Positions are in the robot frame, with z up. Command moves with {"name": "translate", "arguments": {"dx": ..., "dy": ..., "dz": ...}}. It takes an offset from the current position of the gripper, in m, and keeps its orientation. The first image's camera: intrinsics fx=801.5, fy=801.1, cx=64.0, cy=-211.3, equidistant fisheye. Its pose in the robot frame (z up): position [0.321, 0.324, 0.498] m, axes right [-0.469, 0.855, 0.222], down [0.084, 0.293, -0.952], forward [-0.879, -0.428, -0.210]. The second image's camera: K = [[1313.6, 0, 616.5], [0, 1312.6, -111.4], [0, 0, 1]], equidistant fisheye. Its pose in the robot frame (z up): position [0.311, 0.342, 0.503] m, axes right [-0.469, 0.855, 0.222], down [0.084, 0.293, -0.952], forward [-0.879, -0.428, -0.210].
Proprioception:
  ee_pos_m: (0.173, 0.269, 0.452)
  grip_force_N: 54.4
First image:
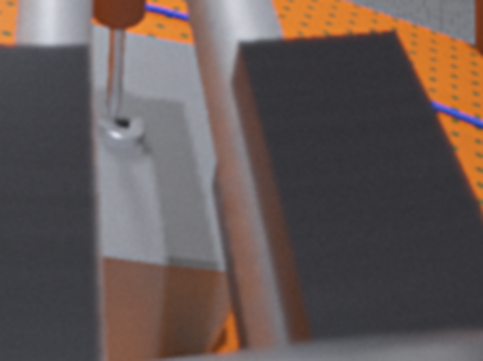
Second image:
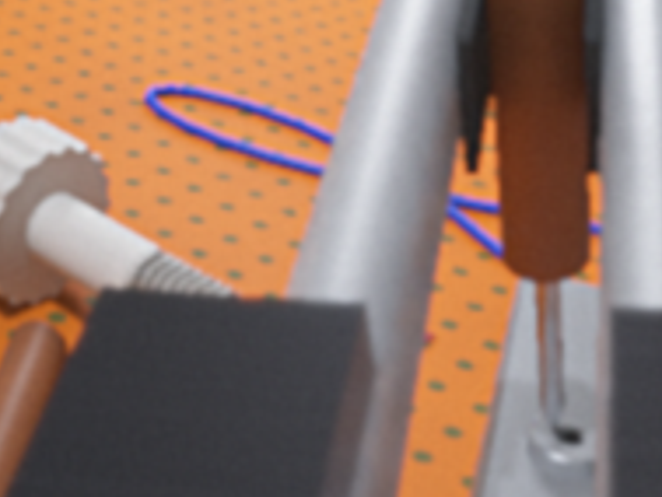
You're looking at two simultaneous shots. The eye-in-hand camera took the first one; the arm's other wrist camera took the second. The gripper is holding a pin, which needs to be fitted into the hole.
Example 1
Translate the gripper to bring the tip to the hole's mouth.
{"name": "translate", "arguments": {"dx": -0.001, "dy": 0.002, "dz": 0.000}}
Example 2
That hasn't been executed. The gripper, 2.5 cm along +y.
{"name": "translate", "arguments": {"dx": 0.000, "dy": 0.025, "dz": 0.000}}
